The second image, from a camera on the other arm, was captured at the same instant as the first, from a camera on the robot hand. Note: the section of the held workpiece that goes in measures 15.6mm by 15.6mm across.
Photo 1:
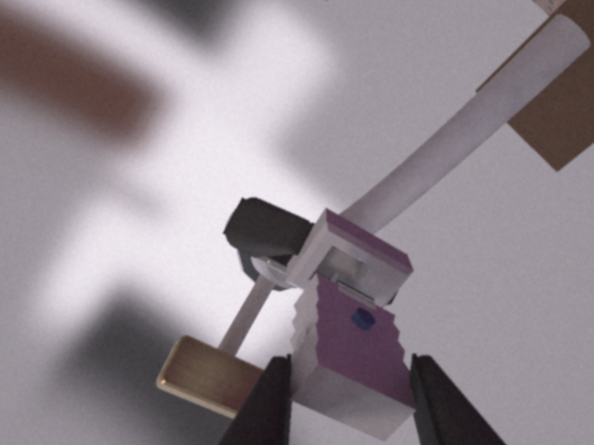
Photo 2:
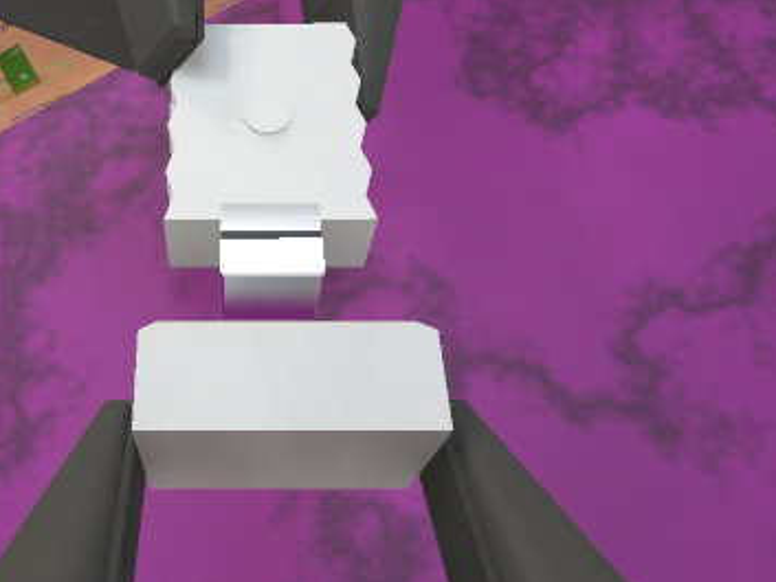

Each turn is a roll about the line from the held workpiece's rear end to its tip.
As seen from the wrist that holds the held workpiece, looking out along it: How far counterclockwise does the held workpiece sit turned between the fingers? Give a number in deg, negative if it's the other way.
-32
